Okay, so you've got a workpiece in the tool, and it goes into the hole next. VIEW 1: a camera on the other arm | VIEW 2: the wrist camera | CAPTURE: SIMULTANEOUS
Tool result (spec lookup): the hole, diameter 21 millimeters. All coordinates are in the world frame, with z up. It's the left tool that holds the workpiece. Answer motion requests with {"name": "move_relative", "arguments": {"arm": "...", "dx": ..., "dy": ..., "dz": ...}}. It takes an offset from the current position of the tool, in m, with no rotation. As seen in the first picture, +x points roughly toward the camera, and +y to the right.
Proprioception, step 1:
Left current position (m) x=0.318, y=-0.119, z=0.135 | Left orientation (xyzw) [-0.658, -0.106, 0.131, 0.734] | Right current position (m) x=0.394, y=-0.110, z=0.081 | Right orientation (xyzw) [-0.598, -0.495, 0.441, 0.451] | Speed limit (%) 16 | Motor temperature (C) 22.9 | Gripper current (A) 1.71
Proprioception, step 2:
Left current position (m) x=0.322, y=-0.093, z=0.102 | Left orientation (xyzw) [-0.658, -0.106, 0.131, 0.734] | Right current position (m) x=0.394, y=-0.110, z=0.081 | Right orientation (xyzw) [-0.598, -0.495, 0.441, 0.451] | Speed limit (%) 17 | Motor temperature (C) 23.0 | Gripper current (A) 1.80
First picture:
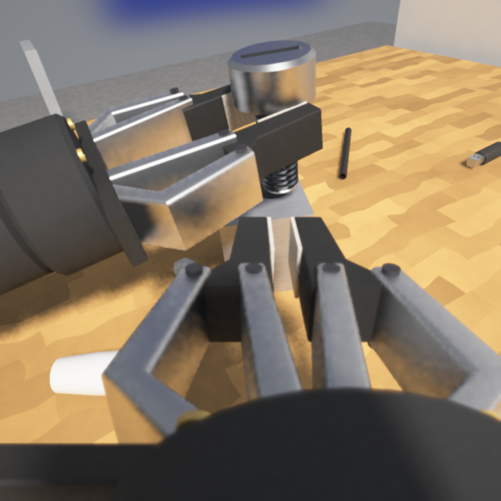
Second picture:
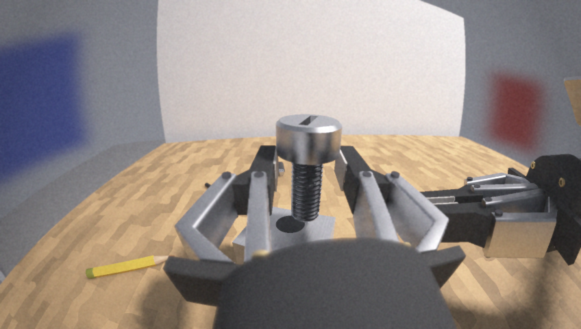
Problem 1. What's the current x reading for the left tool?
0.322

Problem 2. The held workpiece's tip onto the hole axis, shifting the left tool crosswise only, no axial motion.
{"name": "move_relative", "arguments": {"arm": "left", "dx": -0.010, "dy": -0.004, "dz": 0.000}}

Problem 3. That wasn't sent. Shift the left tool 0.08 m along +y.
{"name": "move_relative", "arguments": {"arm": "left", "dx": 0.000, "dy": 0.080, "dz": 0.000}}
